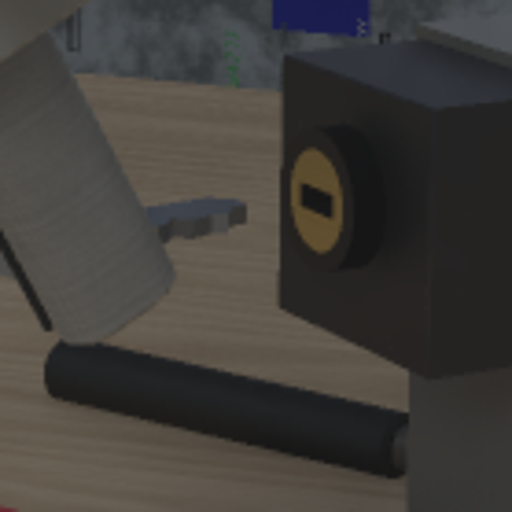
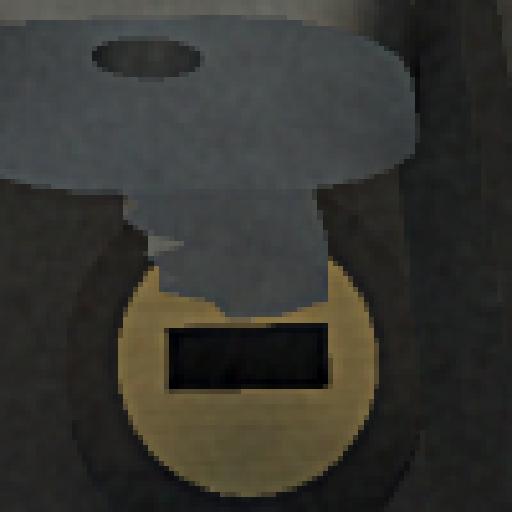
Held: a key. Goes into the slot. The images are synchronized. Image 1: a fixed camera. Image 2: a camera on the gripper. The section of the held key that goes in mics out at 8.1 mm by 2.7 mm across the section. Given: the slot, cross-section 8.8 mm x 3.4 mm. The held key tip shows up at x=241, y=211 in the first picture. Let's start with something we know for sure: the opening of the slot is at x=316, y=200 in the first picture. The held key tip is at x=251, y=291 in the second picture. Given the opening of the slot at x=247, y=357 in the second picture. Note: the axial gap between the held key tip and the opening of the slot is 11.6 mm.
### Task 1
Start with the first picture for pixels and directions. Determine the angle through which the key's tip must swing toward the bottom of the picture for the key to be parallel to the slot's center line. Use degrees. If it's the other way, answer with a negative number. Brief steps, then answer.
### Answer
Tip at x=241, y=211
10 mm back along its center line: x=180, y=221
If it were straight, that would be at x=175, y=220
The difference has a component of 2.2 px toward the bottom of the picture
At about 7.56 px/mm, that's 2.2 / 7.56 = 0.3 mm
Its tail end leans asin(0.3 / 10) = 2° that way, so its tip points toward the top of the picture
Answer: 2
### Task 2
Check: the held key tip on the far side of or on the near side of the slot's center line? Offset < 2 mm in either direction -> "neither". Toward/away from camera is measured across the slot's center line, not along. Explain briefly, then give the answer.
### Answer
The first picture: tip at x=241, y=211, slot at x=316, y=200
The second picture: tip at x=251, y=291, slot at x=247, y=357
Let g be the gap along the axis, d the offset away from the first picture's camera, and s the offset downward in the first picture
s ≈ 0.1 mm
In the first picture it looks 10.2 mm out along the axis: 0.87 g + 0.49 d = 10.2
In the second picture it looks 0.1 mm across the axis (right is positive): 0.94 d - 0.35 s = 0.1
Solving: g = 11.6 mm, d = 0.1 mm
Answer: neither
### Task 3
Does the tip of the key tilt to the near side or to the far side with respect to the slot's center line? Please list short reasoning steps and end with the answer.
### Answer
If it were straight, the key would be seen about 62° from end-on
It's seen about 55° from end-on
Its tail end leans 62 - 55 = 7° to the near side, so its tip points to the far side
Answer: far side
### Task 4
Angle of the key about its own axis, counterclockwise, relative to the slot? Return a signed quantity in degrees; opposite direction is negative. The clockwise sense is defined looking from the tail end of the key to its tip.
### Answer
-3
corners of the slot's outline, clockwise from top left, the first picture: x=300, y=181, x=333, y=195, x=332, y=219, x=300, y=205
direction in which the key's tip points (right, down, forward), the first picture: [0.75, -0.05, 0.66]
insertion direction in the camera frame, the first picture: [0.82, -0.04, 0.57]
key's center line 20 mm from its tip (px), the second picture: x=202, y=157
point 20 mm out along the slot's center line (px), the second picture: x=251, y=242
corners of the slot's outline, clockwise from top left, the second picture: x=165, y=327, x=326, y=322, x=330, y=387, x=166, y=392
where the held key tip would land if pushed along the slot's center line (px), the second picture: x=249, y=354
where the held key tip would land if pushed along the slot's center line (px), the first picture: x=316, y=201
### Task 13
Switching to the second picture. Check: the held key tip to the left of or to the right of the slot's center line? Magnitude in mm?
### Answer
right, 0.1 mm
